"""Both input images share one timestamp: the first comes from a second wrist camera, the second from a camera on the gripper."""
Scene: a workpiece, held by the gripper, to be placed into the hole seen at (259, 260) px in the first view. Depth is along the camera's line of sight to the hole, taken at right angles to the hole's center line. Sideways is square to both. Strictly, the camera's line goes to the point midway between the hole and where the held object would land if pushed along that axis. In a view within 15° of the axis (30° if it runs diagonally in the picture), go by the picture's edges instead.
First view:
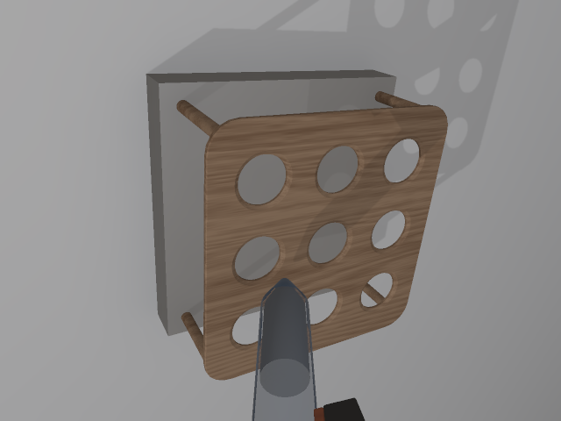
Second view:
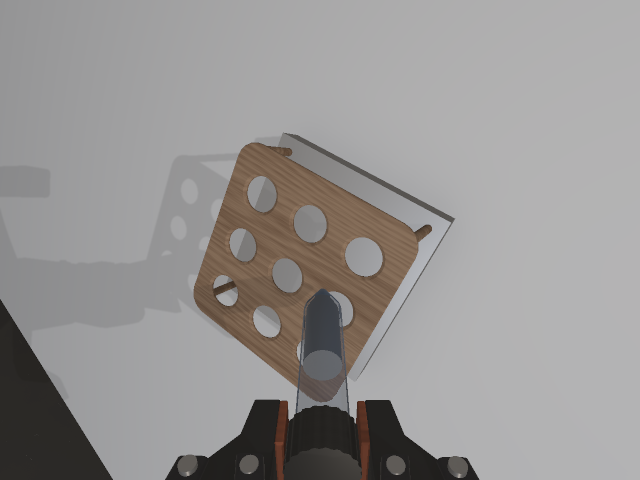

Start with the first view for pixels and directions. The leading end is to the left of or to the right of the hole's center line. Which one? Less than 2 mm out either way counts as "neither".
neither
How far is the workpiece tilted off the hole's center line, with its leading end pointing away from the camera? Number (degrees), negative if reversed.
+20
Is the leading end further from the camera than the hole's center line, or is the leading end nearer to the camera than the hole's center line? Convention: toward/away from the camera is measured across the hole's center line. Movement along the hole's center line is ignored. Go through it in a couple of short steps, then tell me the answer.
The first view: leading end at (284, 282), hole at (259, 260)
The second view: leading end at (322, 292), hole at (334, 310)
Let g be the gap along the axis, d the offset away from the first view's camera, and s the offset to the right in the first view
s ≈ 1.5 mm
In the first view it looks 12.8 mm out along the axis: 0.66 g + 0.75 d = 12.8
In the second view it looks -0.9 mm out along the axis: 0.53 g - 0.46 d + 0.71 s = -0.9
Solving: g = 6.3 mm, d = 11.5 mm
Answer: Further
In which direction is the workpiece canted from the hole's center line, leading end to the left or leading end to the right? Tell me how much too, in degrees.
Right, 22°
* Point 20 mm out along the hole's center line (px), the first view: (285, 289)
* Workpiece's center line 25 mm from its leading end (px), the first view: (284, 323)
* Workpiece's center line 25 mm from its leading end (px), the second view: (322, 323)
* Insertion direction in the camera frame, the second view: [0.44, -0.17, 0.88]
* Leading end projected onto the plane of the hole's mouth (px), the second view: (328, 288)
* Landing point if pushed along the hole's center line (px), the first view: (277, 274)
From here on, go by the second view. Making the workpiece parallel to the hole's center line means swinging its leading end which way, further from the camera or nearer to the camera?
Nearer
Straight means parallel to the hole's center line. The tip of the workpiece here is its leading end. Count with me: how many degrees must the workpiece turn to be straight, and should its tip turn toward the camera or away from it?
11 degrees, toward the camera.
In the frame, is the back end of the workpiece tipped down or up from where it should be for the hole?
down
